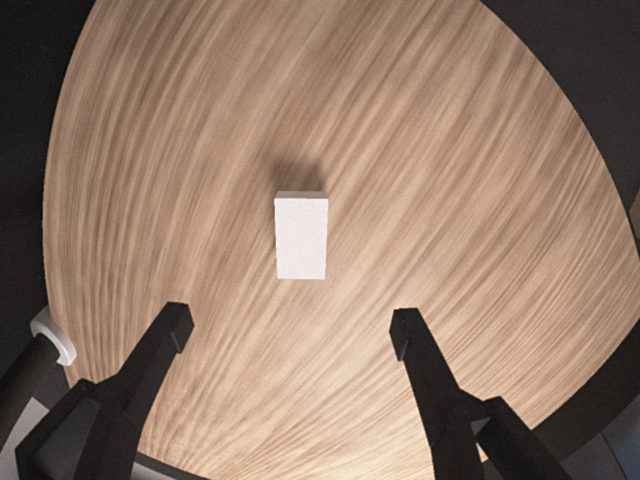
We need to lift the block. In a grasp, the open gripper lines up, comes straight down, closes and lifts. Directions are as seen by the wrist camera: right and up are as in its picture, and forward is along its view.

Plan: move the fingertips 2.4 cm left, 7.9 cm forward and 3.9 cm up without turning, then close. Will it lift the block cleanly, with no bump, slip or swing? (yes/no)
yes

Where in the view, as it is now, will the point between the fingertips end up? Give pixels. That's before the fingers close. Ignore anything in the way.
(266, 234)

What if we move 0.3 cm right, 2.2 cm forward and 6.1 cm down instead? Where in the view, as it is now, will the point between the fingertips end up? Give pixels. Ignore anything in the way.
(300, 407)

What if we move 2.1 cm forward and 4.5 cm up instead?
(292, 219)

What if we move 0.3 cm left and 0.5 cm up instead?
(280, 309)

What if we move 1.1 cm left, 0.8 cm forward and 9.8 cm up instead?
(269, 109)
